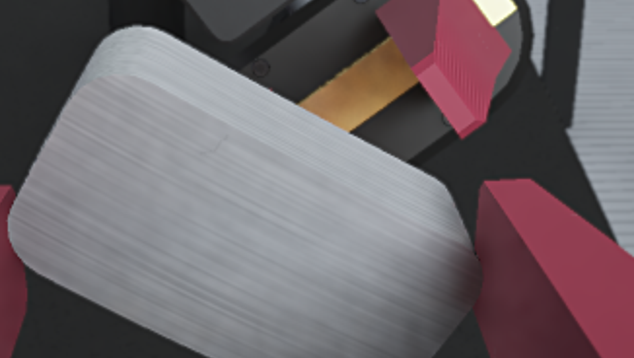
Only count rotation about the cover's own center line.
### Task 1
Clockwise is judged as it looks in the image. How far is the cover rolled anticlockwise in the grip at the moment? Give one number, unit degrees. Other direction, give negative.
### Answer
-31
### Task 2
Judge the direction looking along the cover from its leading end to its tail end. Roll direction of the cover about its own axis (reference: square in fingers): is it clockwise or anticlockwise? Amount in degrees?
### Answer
31 degrees anticlockwise
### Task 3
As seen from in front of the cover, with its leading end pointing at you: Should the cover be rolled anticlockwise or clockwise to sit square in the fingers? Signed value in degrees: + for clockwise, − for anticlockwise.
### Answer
+31
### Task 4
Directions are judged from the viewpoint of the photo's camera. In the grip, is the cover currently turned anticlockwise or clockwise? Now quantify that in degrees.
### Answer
31 degrees clockwise
